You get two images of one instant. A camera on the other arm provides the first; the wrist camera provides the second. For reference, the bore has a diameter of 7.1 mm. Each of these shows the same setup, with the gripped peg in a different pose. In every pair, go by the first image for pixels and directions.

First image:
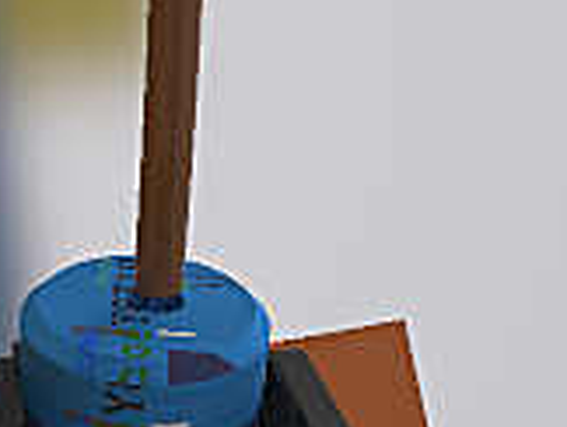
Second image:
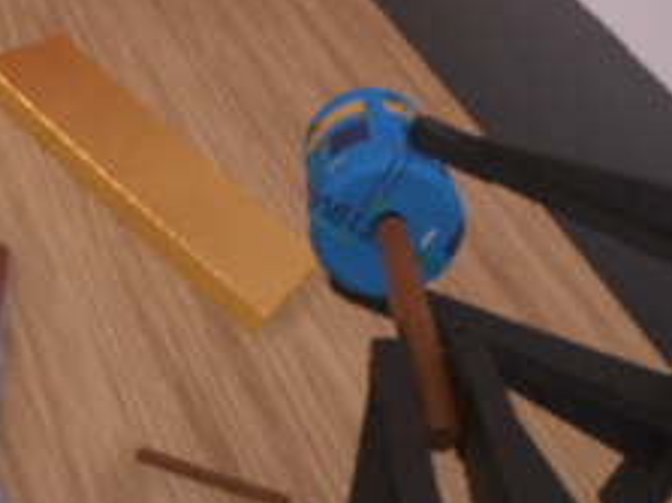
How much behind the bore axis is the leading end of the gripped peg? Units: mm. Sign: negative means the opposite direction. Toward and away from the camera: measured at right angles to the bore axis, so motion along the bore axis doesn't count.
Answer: 0.0
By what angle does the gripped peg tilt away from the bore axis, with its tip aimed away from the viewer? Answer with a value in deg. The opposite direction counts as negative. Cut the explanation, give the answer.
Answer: 0
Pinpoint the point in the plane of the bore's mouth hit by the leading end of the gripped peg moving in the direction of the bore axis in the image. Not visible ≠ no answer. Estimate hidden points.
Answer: (156, 300)

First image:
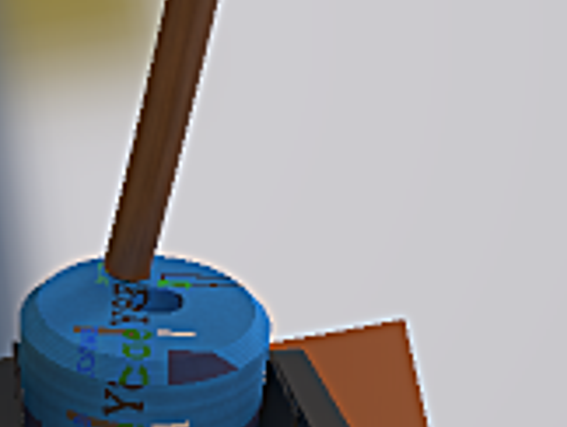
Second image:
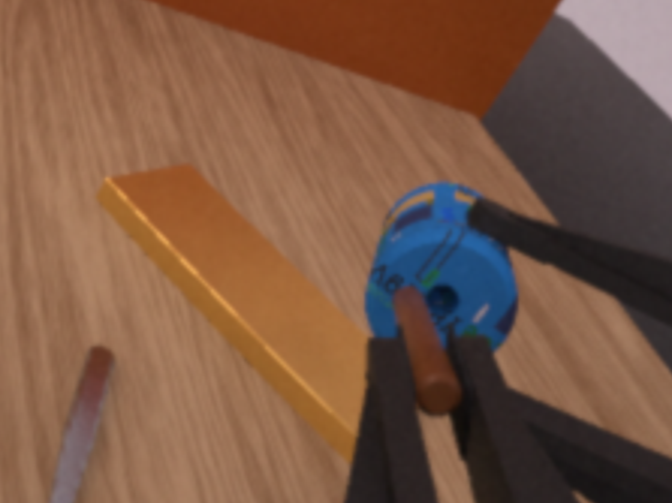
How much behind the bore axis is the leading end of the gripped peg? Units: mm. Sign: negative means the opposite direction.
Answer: 5.8
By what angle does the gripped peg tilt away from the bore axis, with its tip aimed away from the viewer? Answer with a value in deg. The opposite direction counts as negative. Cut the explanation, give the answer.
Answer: 0
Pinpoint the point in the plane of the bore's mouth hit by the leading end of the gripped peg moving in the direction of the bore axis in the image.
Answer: (124, 278)
